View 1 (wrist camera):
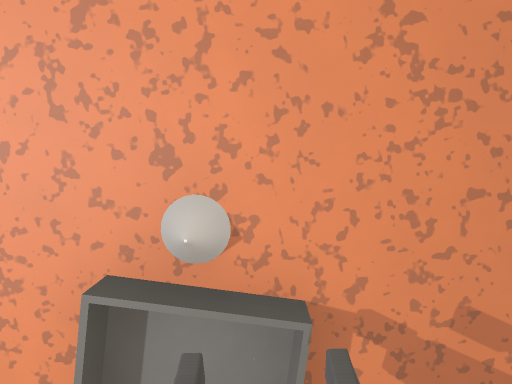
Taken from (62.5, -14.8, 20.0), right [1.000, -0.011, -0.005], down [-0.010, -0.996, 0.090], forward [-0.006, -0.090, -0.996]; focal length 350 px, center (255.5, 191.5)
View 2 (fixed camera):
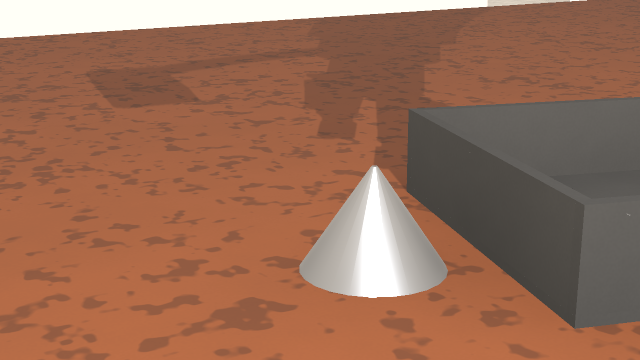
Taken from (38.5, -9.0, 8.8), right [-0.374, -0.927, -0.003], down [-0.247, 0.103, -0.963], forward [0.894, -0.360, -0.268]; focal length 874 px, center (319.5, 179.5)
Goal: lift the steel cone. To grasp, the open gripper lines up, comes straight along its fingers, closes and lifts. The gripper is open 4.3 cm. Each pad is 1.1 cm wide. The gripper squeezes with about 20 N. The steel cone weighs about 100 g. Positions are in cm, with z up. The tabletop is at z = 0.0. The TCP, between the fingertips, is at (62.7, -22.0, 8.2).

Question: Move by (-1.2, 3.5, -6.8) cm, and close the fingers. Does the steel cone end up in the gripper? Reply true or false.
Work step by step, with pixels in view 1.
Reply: Open fingertips: (198, 231) and (278, 228)
Their height above the table: 1.5 cm
Way in: a finger hits the steel cone at (185, 241).
Answer: false

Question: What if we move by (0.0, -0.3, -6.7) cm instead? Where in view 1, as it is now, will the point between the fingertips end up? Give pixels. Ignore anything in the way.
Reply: (262, 297)

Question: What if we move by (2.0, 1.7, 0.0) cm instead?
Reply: (321, 317)
